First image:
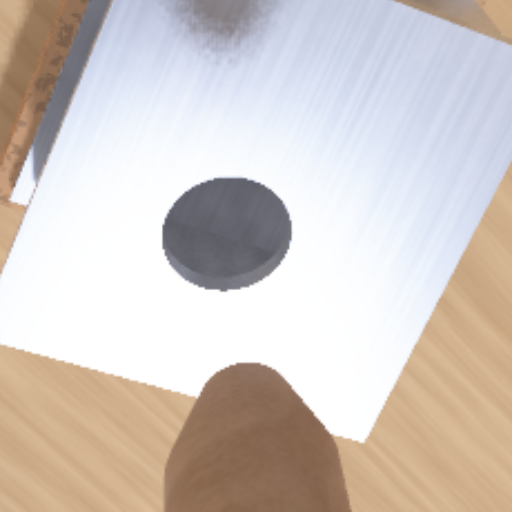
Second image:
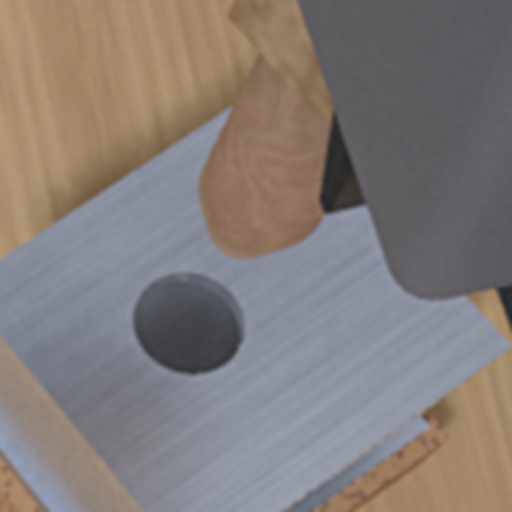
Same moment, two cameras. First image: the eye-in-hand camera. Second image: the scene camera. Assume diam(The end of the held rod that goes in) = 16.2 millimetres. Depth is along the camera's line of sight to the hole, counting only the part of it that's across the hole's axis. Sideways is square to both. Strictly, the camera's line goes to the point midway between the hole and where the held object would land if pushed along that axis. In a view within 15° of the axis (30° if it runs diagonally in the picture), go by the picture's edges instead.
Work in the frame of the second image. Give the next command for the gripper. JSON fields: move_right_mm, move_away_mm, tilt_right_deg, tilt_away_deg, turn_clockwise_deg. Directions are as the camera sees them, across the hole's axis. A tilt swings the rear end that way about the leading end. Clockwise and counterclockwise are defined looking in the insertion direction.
{"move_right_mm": 0.1, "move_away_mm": -0.1, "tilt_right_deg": 0, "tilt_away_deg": 0, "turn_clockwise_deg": 0}
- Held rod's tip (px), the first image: (244, 401)
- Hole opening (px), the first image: (227, 234)
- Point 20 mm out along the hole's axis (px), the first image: (238, 333)
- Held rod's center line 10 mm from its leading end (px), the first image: (253, 476)
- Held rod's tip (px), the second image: (242, 227)
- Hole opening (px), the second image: (188, 323)
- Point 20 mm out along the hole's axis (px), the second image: (222, 264)
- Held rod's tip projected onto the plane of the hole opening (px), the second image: (188, 322)
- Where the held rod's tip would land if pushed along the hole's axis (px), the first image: (226, 234)
